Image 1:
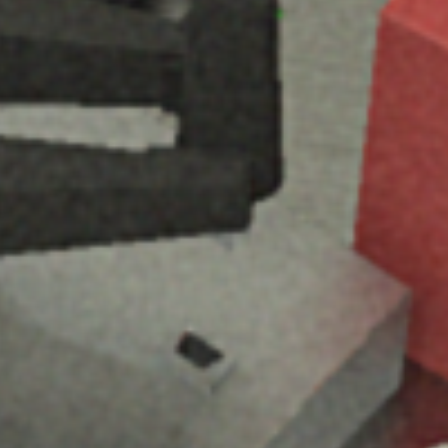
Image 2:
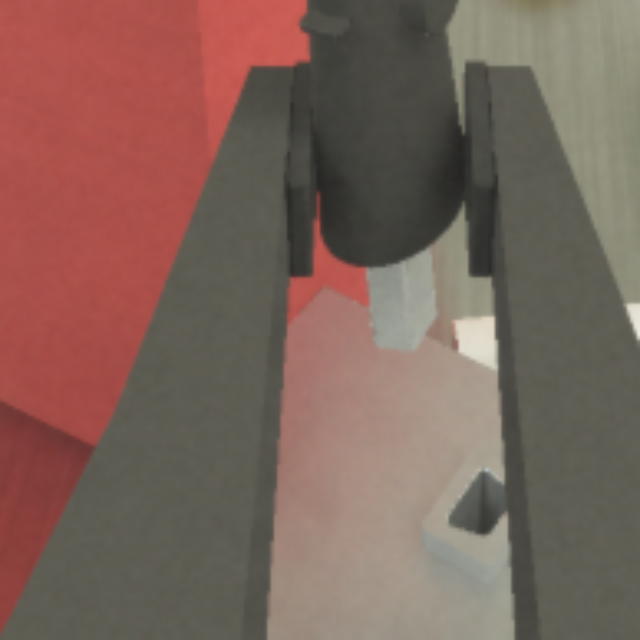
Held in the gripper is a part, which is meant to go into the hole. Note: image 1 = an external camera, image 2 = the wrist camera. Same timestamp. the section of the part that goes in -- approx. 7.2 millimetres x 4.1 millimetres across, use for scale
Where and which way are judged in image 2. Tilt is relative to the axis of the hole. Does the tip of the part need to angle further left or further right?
Further left
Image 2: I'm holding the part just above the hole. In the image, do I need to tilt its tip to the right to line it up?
No
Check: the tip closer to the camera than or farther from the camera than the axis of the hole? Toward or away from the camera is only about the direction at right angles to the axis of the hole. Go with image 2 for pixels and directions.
Farther
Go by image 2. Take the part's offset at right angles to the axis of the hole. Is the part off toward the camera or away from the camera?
away from the camera
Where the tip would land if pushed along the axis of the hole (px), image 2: (410, 479)
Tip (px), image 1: (225, 235)
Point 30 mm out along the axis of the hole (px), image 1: (202, 241)
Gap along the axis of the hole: 21.7 mm
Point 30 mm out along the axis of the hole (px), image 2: (484, 285)
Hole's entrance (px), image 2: (482, 504)
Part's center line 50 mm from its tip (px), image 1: (235, 11)
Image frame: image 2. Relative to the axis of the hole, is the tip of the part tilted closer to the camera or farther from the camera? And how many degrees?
Farther, 1°
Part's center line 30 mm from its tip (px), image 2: (383, 87)
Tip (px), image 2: (408, 326)
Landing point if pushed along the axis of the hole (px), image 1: (221, 314)
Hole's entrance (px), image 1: (197, 350)
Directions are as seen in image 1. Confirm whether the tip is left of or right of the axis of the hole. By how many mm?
Right, 3.4 mm
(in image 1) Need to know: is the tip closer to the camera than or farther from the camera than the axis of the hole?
Farther
